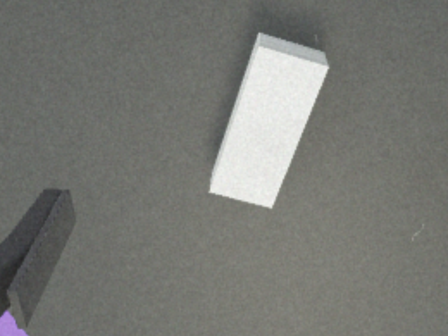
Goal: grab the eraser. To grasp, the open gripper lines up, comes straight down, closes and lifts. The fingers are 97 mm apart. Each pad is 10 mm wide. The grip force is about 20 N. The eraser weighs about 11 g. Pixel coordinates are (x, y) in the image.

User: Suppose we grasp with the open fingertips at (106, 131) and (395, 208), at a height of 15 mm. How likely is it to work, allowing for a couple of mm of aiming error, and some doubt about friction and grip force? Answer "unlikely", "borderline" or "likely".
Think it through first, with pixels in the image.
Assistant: Way in: clear.
Between the pads: nothing. They close 3 mm short of it.
Answer: unlikely
